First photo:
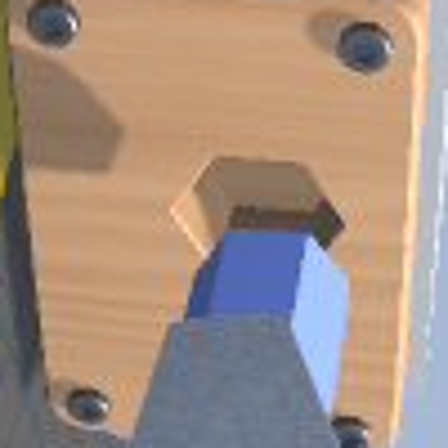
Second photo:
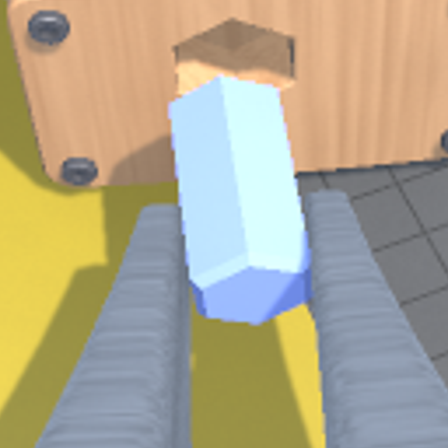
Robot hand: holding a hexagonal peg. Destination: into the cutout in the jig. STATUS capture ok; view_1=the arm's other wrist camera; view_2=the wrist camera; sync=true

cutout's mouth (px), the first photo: [257, 218]
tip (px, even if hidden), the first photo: [273, 271]
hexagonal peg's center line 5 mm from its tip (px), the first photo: [266, 307]
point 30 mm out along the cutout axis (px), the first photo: [208, 426]
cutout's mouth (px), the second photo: [234, 65]
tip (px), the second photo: [224, 108]
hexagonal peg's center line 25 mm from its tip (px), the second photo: [250, 273]
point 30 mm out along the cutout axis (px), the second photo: [250, 253]
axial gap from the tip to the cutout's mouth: 9.8 mm
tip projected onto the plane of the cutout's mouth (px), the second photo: [220, 51]
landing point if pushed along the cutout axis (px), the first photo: [287, 208]
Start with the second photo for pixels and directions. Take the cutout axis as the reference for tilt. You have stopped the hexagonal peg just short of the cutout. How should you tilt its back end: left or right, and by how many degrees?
Left, 3°
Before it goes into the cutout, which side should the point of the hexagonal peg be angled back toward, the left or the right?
It should be angled back toward the right.
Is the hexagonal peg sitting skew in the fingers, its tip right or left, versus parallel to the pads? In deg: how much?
left, 5°
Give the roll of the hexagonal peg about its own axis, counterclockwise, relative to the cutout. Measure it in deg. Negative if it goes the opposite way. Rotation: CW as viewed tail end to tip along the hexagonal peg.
3
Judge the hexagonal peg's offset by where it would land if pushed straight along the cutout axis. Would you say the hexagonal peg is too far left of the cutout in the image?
Yes
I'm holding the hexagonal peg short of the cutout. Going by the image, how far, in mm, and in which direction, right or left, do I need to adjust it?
1.7 mm, right
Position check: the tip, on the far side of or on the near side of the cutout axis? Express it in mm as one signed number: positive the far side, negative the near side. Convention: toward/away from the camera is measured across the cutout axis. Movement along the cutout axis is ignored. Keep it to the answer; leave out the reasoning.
-3.1
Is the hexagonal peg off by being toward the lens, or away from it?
Toward the lens, 3.1 mm.
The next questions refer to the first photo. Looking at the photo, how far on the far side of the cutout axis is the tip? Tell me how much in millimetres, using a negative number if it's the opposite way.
-2.2
